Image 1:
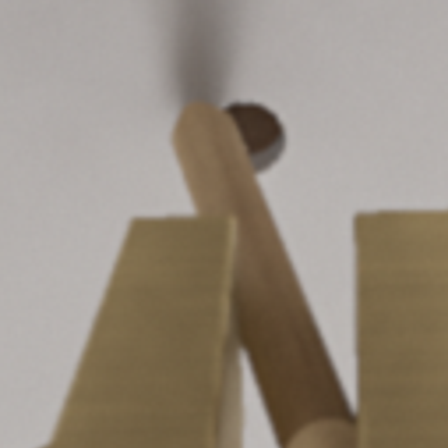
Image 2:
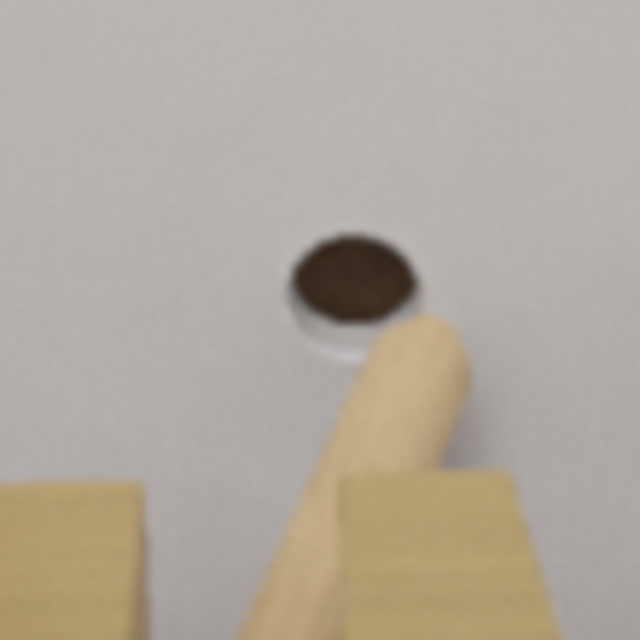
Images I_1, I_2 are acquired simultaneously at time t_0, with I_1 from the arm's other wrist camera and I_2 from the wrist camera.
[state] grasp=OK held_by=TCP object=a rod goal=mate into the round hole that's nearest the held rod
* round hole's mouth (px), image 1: (244, 138)
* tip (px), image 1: (197, 117)
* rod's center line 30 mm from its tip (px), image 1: (296, 379)
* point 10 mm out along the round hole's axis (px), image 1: (243, 218)
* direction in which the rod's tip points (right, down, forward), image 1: [-0.25, -0.35, 0.91]
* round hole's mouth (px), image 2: (353, 296)
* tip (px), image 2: (431, 342)
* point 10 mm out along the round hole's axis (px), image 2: (348, 420)
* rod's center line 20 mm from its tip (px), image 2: (315, 612)
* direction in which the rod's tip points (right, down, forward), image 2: [0.20, -0.35, 0.92]
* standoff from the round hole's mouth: 0 mm
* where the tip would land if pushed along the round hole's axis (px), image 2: (431, 337)
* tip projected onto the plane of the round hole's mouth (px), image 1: (197, 115)
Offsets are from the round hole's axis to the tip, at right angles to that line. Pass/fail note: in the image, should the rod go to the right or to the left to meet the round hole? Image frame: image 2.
To the left
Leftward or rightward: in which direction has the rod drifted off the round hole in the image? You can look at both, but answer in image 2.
Rightward
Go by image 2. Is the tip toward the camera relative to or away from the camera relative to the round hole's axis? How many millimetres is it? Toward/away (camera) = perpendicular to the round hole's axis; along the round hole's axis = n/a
away, 2 mm
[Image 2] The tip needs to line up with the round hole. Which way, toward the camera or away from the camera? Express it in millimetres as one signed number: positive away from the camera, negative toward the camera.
-2
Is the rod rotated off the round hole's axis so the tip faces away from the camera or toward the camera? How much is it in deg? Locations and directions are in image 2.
toward, 1°
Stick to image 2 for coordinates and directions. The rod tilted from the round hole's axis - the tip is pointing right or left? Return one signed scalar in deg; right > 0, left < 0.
11
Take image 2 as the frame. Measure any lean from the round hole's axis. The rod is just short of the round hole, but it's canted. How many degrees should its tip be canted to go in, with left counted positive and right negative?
+11°
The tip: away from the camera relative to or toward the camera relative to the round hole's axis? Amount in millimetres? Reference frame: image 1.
toward, 2 mm
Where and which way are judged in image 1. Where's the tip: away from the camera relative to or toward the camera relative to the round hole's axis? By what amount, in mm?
toward, 2 mm
